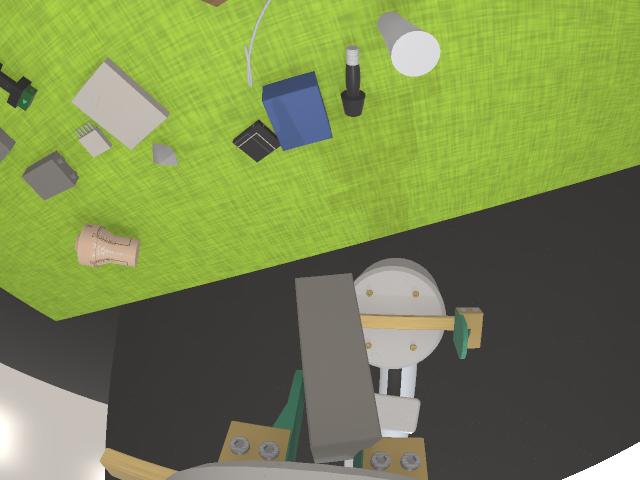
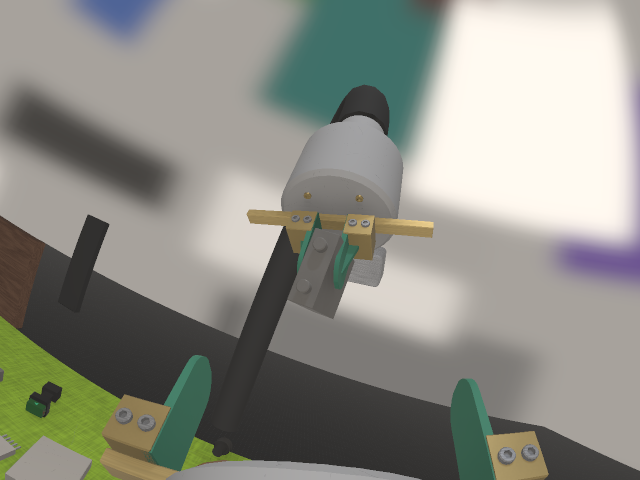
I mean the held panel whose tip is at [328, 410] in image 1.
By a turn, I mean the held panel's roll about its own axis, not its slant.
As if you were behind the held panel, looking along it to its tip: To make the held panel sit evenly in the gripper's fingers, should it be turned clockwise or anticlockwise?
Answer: clockwise
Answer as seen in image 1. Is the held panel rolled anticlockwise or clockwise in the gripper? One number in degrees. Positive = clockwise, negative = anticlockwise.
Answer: -12.1
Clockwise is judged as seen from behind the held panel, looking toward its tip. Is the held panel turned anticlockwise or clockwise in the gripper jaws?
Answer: anticlockwise
